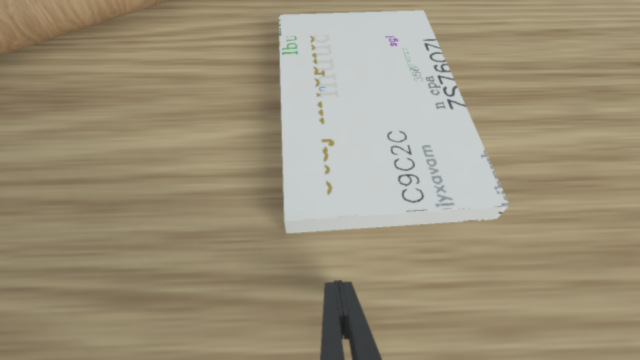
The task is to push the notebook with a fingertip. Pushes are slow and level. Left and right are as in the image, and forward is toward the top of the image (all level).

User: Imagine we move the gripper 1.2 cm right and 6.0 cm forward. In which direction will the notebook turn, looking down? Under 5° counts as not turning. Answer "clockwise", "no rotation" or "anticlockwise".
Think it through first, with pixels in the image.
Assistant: The push goes from (337, 290) to (359, 159).
In the image, it goes mostly up.
The center of mass is at (368, 99).
The push's line passes through the center of mass.
Pushing up, through the center of mass, slides it with almost no turn.
Answer: no rotation
